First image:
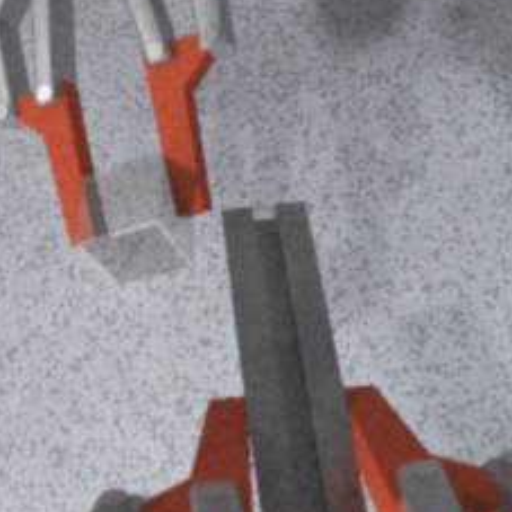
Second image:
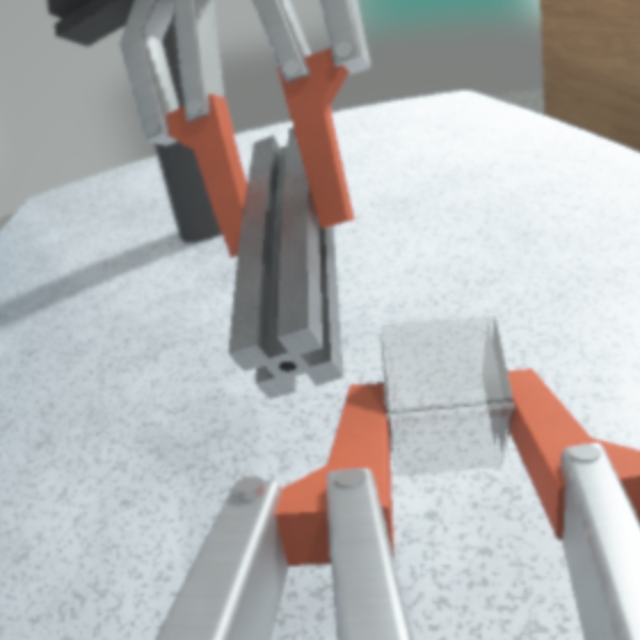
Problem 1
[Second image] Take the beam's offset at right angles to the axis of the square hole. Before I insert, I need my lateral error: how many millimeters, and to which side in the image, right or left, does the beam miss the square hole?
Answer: 34.2 mm, left

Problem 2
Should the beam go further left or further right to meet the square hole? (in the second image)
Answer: right

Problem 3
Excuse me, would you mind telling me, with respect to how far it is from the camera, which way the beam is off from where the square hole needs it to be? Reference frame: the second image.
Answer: Too far from the camera

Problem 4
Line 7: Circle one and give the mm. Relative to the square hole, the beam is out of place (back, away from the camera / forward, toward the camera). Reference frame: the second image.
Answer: Back, away from the camera, 3.6 mm

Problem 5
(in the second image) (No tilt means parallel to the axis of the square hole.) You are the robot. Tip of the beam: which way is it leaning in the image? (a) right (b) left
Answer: a

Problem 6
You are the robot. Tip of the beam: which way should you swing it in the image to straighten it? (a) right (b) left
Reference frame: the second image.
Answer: b
